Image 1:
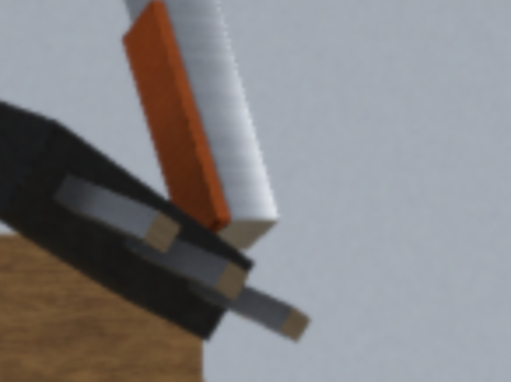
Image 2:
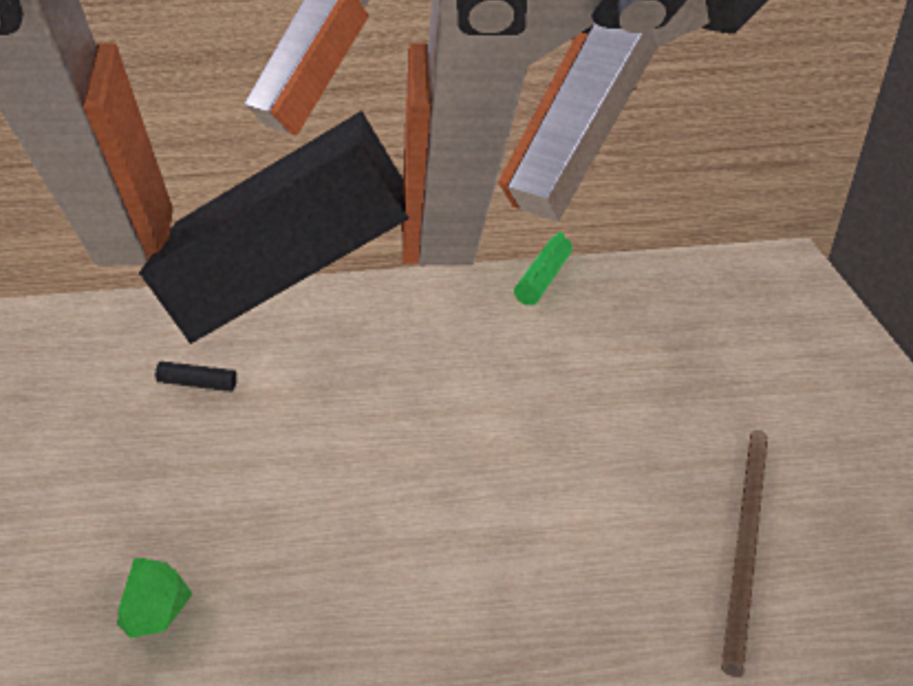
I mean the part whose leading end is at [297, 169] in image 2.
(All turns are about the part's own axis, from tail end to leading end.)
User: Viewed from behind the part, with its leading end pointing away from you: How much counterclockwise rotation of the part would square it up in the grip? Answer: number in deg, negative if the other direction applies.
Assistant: -31
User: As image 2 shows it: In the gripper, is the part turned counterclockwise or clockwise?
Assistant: counterclockwise
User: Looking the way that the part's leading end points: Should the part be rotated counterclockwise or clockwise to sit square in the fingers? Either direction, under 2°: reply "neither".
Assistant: clockwise
